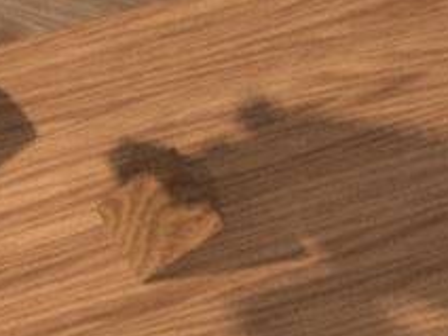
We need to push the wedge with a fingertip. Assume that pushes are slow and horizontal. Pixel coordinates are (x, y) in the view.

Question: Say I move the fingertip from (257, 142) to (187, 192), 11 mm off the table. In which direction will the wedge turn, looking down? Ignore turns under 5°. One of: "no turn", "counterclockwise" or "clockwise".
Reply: no turn
